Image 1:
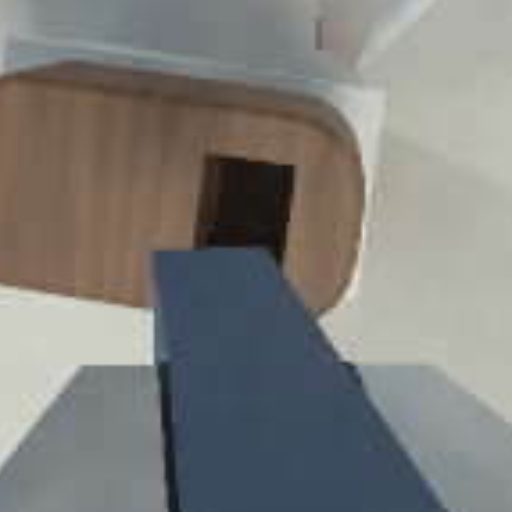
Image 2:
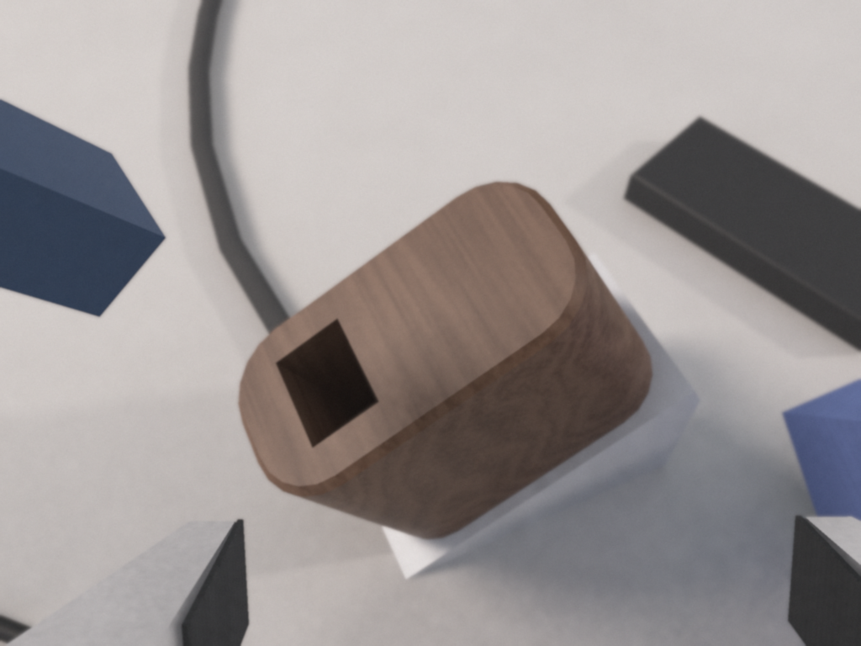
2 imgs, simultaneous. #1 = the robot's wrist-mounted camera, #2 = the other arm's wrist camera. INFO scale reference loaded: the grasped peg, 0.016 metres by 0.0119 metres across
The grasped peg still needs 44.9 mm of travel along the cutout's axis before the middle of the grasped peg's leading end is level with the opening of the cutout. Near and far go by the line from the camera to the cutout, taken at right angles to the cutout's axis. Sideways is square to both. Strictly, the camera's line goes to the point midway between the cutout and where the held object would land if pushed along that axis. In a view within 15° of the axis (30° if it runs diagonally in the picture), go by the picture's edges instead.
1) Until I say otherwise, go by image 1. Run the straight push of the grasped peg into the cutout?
Not yet. Swing the grasped peg's tail end 8° left, pivoting on its tip. Roll it 8° clockwise, as seen from its tail end. Shift the grasped peg 0.6 mm right and 4.7 mm toward the top of the picture. Then slide it straight in.
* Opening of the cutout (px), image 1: (242, 219)
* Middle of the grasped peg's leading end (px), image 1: (210, 323)
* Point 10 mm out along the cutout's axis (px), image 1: (237, 230)
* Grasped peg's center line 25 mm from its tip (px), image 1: (226, 377)
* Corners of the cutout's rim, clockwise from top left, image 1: (205, 152), (296, 166), (280, 286), (188, 272)
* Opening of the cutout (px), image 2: (325, 381)
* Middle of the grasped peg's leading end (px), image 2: (106, 233)
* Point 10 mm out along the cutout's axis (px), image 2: (289, 361)
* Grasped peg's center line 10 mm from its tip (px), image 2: (28, 202)
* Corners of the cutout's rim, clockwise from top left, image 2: (275, 362), (337, 318), (378, 401), (312, 448)
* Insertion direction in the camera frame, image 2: [0.42, 0.35, 0.84]
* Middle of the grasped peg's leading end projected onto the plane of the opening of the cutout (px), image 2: (314, 357)
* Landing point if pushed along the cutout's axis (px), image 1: (237, 253)
